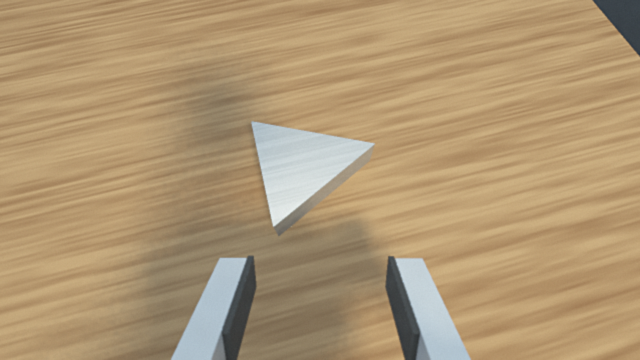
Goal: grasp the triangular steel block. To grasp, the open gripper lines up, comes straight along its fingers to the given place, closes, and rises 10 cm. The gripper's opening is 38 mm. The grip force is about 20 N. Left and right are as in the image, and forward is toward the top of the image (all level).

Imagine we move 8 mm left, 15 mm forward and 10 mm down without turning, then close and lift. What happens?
The fingers miss it, and close on air.

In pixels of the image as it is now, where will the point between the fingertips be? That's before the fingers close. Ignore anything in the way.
[296, 229]

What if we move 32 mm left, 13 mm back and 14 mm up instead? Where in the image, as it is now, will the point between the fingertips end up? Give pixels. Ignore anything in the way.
[186, 321]

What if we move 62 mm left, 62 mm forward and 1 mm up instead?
[149, 94]

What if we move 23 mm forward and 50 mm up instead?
[320, 102]

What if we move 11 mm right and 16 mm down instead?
[354, 277]
